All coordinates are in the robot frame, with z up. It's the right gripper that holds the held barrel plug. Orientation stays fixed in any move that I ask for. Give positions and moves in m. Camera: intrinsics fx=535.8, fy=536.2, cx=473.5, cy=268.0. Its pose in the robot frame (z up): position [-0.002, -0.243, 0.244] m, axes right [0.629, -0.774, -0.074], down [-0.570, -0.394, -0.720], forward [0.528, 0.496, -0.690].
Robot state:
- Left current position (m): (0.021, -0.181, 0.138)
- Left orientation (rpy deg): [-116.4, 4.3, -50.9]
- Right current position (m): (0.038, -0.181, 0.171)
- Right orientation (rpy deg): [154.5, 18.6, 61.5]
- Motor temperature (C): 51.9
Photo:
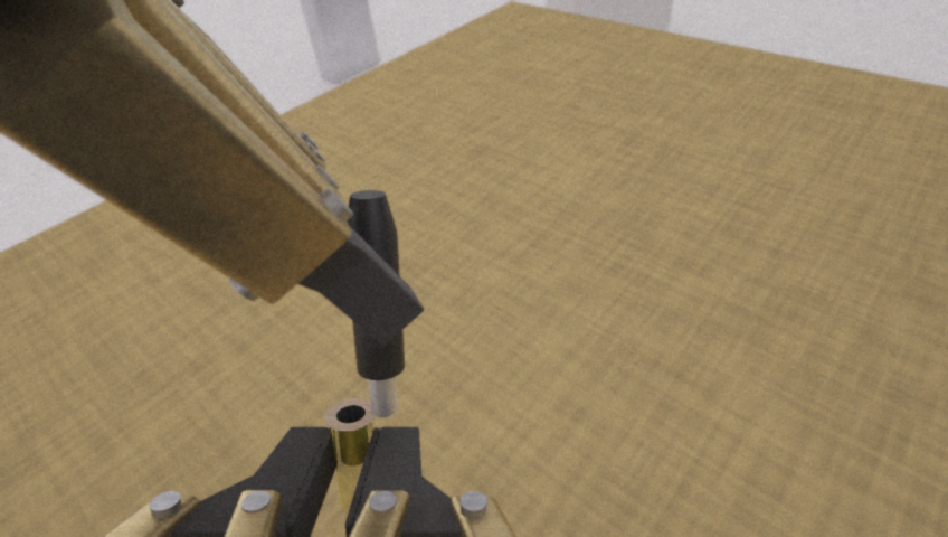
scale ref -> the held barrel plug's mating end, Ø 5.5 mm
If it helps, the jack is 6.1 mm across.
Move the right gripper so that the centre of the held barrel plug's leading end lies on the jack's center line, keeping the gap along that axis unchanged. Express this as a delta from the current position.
(-0.005, 0.005, 0.001)
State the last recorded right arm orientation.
[154.5, 18.6, 61.5]
